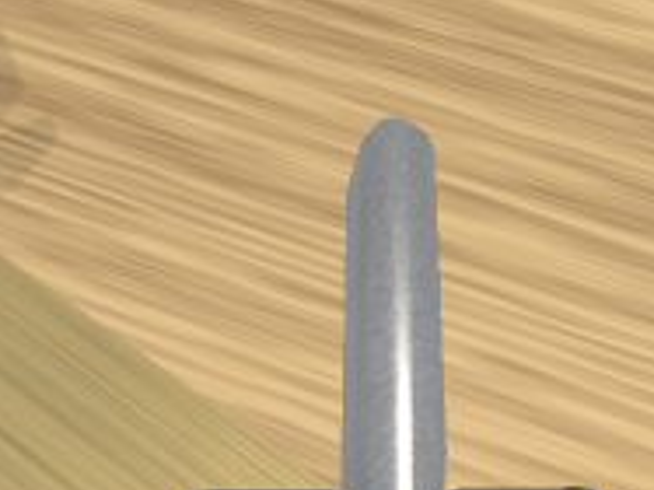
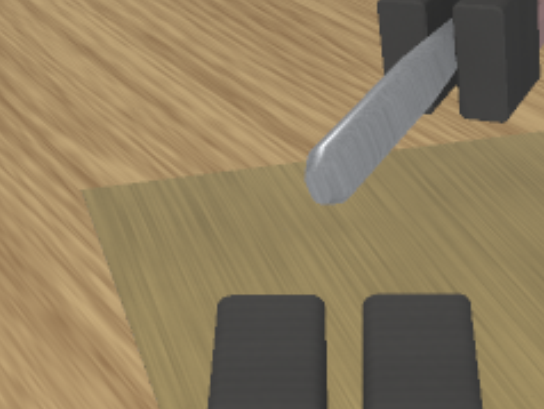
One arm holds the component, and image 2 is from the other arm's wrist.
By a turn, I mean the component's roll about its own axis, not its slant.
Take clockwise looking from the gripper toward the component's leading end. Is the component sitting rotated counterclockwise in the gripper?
no

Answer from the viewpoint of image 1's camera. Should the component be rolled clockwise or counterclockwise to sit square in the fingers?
counterclockwise

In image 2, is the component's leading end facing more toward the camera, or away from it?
toward
